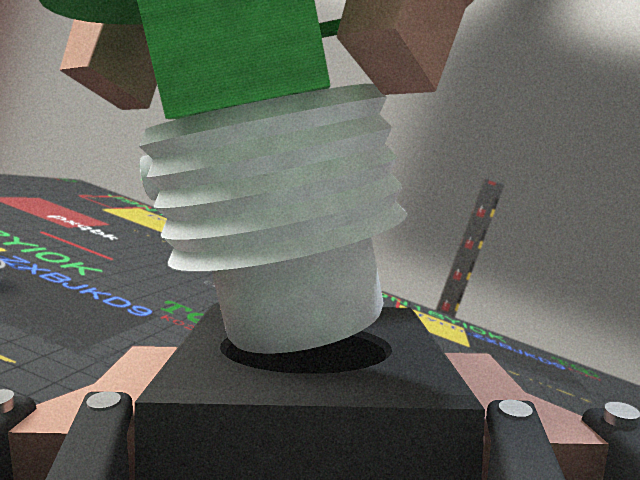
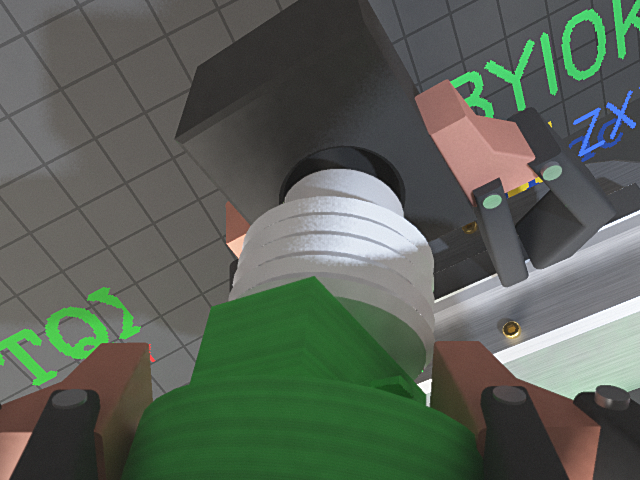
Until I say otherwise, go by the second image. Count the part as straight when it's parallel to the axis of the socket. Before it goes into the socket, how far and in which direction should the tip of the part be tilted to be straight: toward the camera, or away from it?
9° away from the camera
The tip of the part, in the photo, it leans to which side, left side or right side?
right
